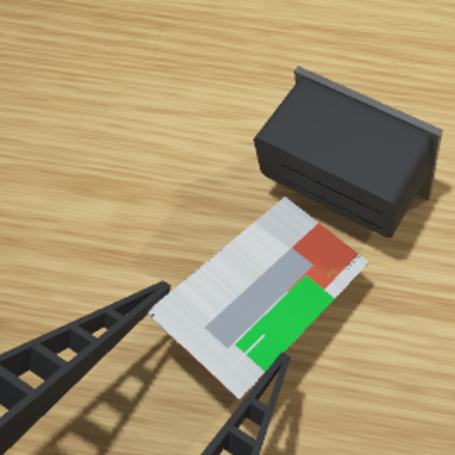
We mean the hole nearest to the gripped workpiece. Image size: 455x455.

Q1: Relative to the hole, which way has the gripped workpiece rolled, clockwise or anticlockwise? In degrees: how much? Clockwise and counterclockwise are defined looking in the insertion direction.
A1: Clockwise, 3°

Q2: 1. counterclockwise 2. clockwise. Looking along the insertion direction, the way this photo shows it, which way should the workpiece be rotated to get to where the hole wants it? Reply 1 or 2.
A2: 1

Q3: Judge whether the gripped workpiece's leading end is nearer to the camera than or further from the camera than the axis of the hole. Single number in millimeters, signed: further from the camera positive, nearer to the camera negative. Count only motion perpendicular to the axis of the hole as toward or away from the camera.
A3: 3.1

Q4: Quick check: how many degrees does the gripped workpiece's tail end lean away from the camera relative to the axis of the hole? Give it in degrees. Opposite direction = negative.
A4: -11

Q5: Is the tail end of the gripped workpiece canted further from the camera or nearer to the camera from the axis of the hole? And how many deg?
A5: Nearer, 11°

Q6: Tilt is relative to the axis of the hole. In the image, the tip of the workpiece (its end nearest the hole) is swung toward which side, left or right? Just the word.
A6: right

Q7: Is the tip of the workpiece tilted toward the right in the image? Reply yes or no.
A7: yes

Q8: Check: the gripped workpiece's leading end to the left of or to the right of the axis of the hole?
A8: Right

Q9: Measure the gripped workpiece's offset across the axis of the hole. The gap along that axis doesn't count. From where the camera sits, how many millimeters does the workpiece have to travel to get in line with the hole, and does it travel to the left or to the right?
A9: 3.9 mm, to the left
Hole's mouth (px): (332, 204)
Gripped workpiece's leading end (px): (325, 228)
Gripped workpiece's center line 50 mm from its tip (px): (253, 296)
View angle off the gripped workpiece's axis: 59°
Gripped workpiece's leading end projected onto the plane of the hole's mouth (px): (337, 210)
